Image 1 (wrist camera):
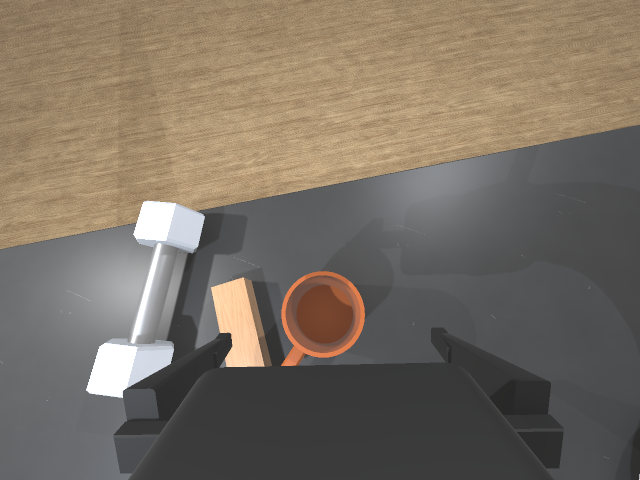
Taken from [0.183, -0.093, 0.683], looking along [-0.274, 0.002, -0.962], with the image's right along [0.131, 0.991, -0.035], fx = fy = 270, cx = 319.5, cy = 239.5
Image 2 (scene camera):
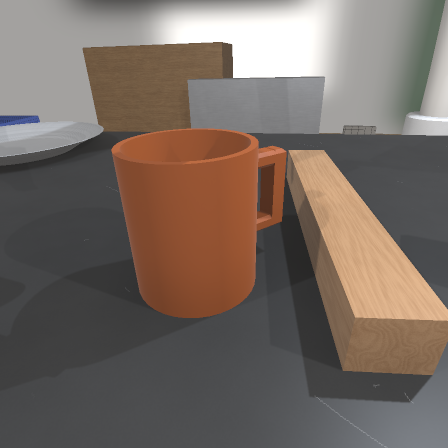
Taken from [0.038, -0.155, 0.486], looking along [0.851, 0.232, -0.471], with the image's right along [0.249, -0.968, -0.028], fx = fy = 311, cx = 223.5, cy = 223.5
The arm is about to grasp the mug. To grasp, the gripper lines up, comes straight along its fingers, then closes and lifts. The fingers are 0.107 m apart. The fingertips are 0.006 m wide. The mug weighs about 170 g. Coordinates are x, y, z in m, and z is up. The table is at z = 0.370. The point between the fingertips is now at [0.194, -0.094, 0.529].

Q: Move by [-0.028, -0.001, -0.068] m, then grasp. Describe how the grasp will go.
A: The fingers miss it, and close on air.

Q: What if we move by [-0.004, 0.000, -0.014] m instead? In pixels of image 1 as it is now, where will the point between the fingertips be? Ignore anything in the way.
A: [329, 328]

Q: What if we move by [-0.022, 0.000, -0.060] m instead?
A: [326, 301]

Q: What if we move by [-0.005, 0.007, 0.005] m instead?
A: [342, 327]

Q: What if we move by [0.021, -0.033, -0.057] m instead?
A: [288, 368]

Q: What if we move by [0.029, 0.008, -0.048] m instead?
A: [347, 376]

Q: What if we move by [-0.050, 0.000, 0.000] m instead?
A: [318, 248]

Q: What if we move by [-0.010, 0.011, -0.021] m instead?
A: [344, 315]

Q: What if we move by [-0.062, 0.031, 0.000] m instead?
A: [366, 222]
